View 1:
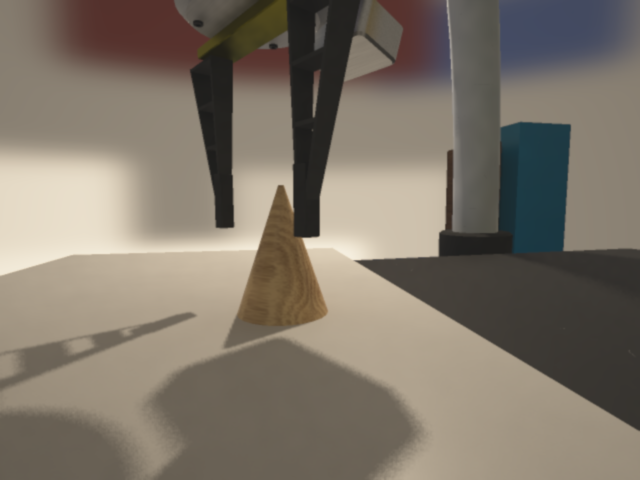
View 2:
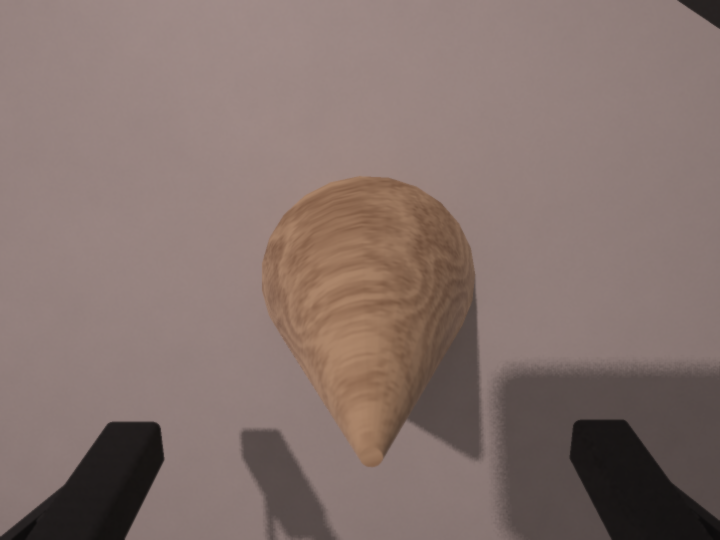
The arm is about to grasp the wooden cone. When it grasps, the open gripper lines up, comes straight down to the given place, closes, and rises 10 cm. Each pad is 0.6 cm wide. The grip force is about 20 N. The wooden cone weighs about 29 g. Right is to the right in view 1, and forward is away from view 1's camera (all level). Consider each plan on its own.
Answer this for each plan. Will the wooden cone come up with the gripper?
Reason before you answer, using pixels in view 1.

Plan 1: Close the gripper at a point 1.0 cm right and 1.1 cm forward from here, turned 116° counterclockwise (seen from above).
Open fingertips: [241, 234] and [309, 225]
Their height above the table: 4.6 cm
Way in: clear.
The fingers overlap it by 2.4 cm from their tips.
Width at the pads: 1.8 cm
Once gripped, the pads press on it about 20° from head-on.
Weight: about 29 g
Center of mass: [282, 278], 0.2 cm horizontally from the middle of where it's gripped
The pads can hold that.
Answer: Yes.

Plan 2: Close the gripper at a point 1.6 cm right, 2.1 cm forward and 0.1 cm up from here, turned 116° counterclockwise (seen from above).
Open fingertips: [258, 231] and [318, 223]
Their height above the table: 4.6 cm
Way in: clear.
The fingers overlap it by 2.4 cm from their tips.
Width at the pads: 1.8 cm
Once gripped, the pads press on it about 20° from head-on.
Weight: about 29 g
Center of mass: [282, 278], 0.0 cm horizontally from the middle of where it's gripped
The pads can hold that.
Answer: Yes.
